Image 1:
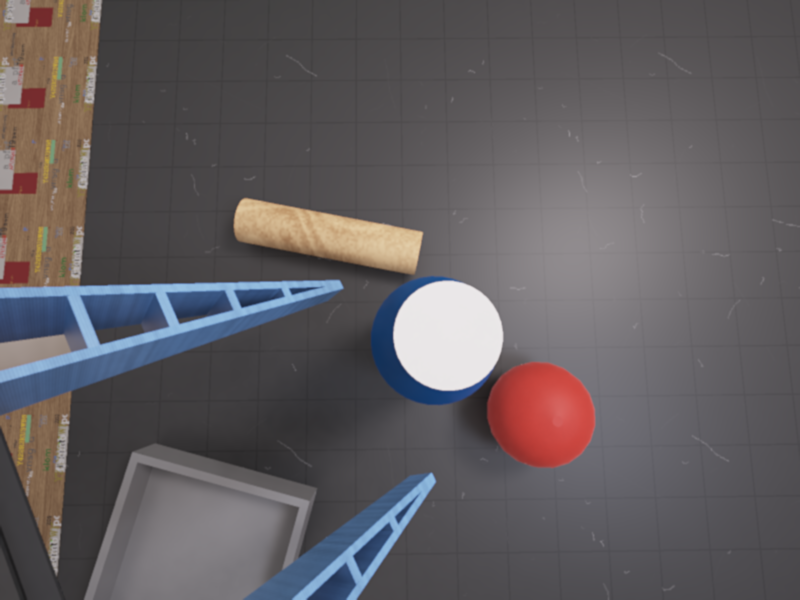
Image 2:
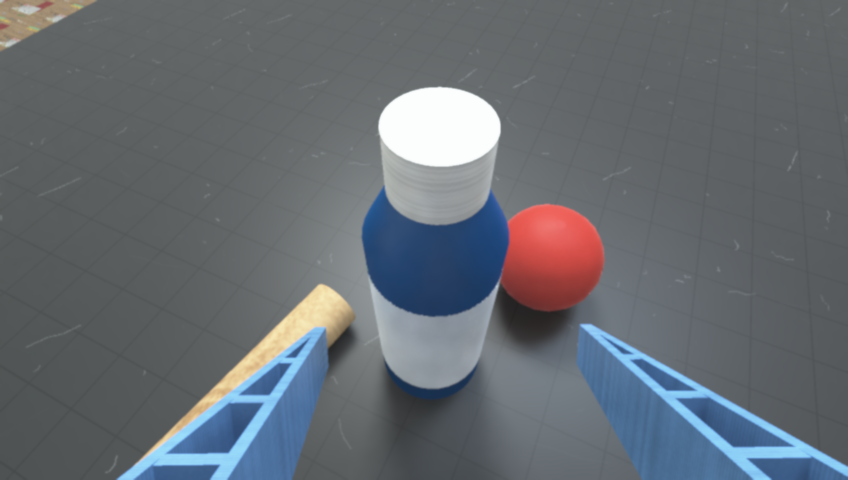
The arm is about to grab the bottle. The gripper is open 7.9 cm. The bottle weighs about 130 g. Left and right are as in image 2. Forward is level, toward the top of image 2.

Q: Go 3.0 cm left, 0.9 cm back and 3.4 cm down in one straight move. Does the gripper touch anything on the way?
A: No
